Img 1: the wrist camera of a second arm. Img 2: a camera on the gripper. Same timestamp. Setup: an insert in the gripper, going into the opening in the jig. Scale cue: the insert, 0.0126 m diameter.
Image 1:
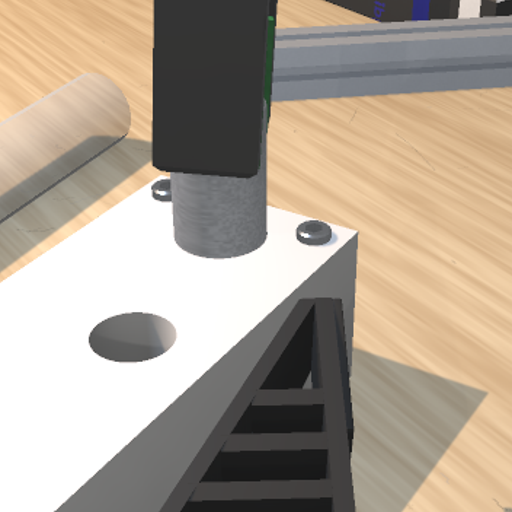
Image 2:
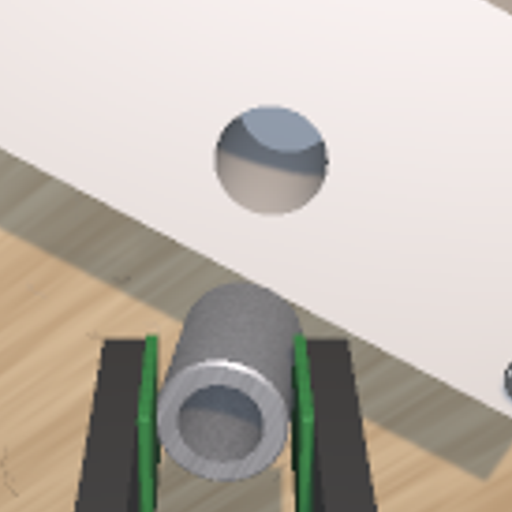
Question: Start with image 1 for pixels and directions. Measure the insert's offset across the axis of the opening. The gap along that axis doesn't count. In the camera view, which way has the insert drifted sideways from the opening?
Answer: To the right

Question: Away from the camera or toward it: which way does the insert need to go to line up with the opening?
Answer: away

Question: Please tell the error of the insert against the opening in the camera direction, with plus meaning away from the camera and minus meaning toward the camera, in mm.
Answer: -3.4 mm

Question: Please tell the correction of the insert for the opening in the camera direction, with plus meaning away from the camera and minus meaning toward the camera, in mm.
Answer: +3.4 mm
